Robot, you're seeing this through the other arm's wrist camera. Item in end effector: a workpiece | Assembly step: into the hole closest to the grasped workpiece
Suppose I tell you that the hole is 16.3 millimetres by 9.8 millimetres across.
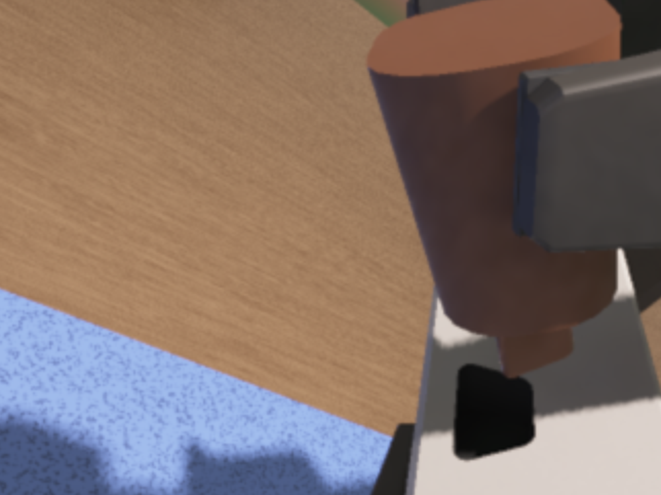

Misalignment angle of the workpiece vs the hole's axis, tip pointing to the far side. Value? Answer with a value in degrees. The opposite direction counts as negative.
-1
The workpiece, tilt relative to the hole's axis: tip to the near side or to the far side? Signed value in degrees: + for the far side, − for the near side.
-1
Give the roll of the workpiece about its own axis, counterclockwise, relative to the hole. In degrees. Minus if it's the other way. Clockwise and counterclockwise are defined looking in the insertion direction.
2
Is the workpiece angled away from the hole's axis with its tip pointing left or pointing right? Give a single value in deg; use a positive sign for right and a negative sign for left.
10
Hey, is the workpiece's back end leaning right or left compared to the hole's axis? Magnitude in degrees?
10° left
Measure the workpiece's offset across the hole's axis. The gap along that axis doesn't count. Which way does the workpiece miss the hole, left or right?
right
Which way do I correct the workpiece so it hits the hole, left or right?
left
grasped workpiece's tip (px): (534, 334)
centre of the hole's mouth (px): (494, 409)
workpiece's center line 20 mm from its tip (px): (511, 176)
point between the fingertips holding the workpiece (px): (458, 101)
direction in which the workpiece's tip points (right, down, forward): [0.16, 0.85, 0.51]
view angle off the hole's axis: 44°
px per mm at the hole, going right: 8.1
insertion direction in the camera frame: [0.00, 0.84, 0.55]
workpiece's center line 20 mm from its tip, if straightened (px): (546, 177)
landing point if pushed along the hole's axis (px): (529, 407)
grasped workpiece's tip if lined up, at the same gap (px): (496, 336)
